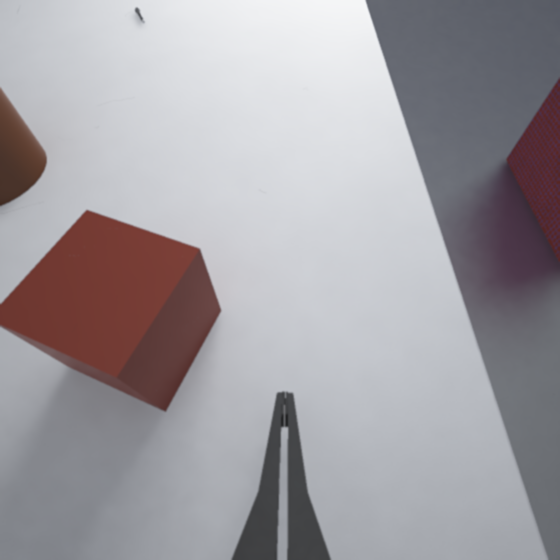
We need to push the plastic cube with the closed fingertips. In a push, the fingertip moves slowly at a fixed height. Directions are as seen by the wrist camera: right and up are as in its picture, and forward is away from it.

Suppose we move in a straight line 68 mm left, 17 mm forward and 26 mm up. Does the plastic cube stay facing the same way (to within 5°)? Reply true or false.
true

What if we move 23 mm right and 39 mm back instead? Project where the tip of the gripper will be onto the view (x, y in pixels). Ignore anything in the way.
[362, 438]

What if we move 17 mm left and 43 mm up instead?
[245, 295]

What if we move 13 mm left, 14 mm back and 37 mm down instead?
[251, 506]

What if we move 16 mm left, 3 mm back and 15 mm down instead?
[245, 436]

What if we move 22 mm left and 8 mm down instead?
[232, 417]

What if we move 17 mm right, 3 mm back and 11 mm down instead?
[326, 426]
